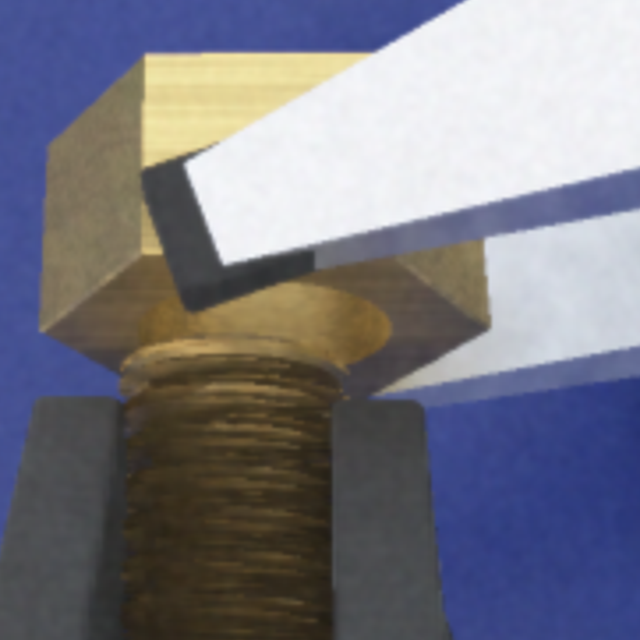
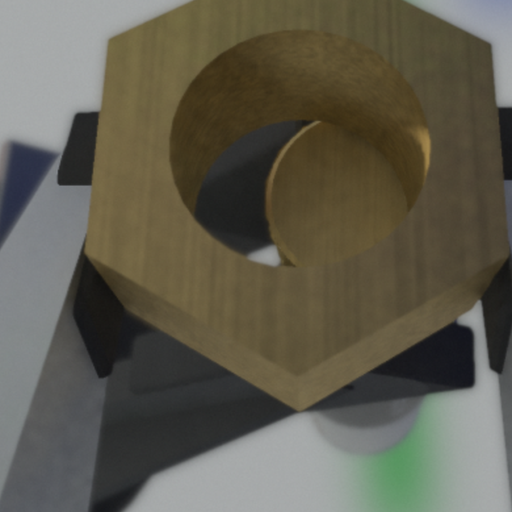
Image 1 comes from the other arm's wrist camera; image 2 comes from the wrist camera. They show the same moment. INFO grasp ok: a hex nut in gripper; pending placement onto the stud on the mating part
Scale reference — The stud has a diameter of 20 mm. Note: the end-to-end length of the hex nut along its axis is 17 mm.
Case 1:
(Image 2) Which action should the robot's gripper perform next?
Swing the hex nut's back end 3.4 degrees to the left, pivoting on its leading end. Move the hex nut 6.1 mm to the right and 2.0 mm away from the viewer. Then slide it straight on.
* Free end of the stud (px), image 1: [234, 368]
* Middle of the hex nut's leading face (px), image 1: [264, 332]
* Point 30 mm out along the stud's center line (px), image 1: [237, 46]
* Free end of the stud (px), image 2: [362, 195]
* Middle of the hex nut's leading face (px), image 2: [301, 216]
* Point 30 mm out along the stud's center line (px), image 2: [361, 42]
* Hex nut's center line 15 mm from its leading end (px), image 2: [300, 152]
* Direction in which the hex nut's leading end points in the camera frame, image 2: [-0.04, 0.39, 0.92]
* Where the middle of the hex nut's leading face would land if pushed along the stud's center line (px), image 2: [302, 220]
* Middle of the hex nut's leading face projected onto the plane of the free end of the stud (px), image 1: [264, 346]
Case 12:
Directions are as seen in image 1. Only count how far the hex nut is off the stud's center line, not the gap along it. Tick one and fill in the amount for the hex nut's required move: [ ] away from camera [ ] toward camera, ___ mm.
Away from camera, 5.9 mm
